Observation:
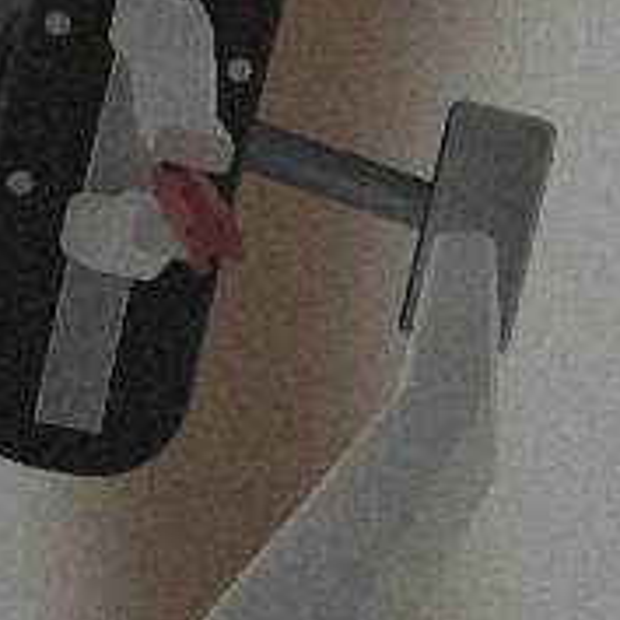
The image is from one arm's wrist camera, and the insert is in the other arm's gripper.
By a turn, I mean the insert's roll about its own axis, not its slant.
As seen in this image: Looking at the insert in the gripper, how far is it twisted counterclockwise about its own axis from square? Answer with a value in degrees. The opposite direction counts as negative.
29
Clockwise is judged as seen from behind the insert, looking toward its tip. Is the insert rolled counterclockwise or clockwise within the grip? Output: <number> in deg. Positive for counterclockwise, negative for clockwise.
-29
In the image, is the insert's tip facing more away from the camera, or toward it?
Toward
